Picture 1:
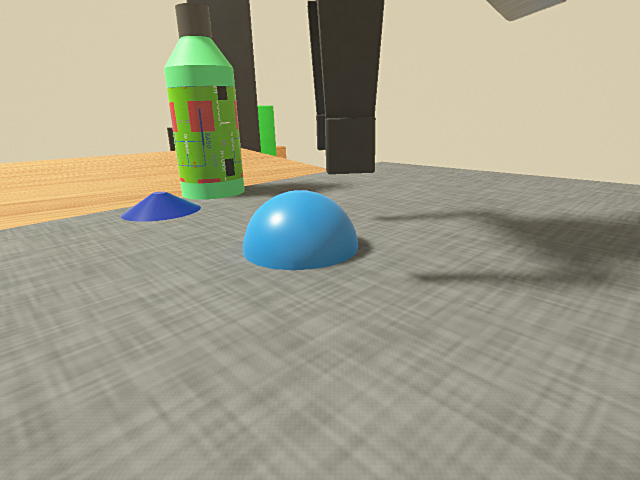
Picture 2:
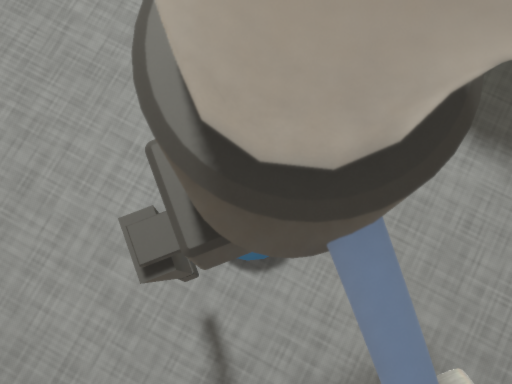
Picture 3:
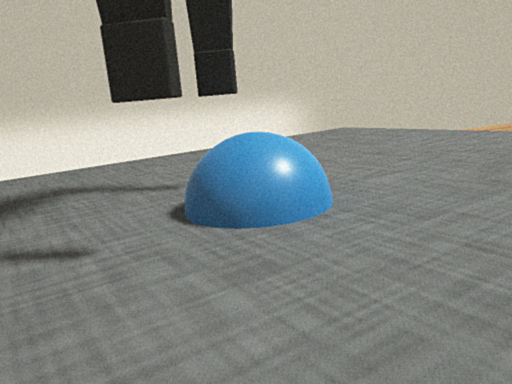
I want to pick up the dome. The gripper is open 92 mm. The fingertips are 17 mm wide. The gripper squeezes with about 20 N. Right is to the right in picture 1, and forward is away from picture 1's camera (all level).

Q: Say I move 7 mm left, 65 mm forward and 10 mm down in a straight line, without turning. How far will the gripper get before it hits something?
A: All the way
